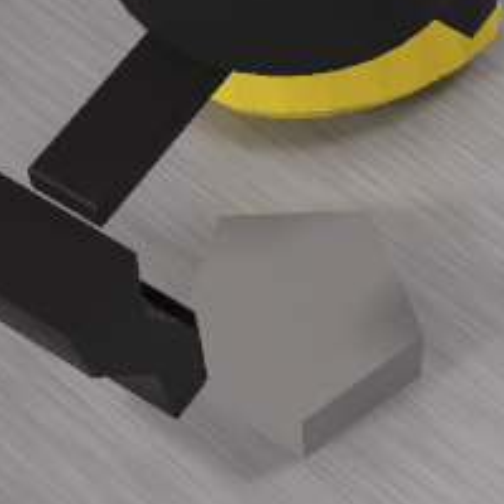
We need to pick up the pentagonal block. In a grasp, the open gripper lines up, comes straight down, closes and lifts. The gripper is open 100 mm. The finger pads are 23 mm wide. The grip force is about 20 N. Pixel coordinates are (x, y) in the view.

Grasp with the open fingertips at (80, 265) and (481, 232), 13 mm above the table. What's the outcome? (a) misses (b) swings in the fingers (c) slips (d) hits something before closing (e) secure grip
e
